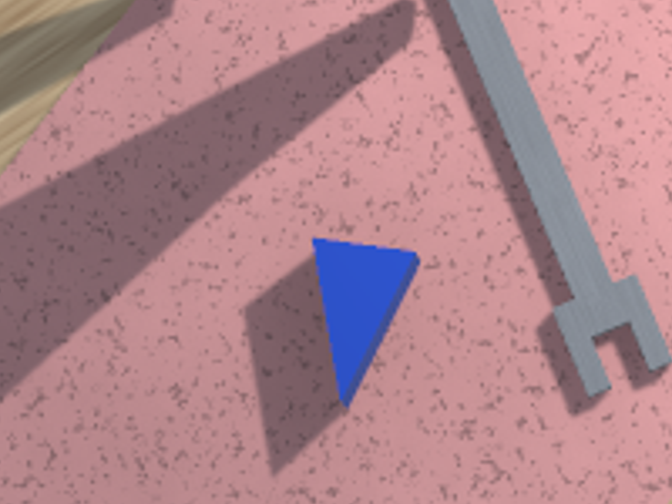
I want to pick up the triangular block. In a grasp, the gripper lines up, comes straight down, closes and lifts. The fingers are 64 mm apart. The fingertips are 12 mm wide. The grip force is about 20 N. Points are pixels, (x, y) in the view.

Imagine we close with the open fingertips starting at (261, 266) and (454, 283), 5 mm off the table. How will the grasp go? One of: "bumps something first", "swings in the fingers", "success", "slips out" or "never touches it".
success
